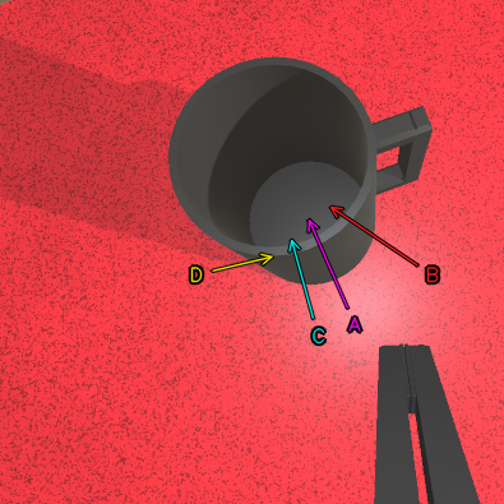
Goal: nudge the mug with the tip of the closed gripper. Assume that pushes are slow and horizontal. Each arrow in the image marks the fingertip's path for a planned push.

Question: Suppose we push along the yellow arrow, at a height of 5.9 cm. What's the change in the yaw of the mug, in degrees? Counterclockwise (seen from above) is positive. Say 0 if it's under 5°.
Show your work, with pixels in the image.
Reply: The push goes from [212, 270] to [271, 256].
In the image, it goes mostly right.
The center of mass is at [309, 196]. Projected to the push's height, it's at [301, 178].
The push's line passes below the center of mass.
Pushing right, below the center of mass, turns it counterclockwise.
Answer: 13
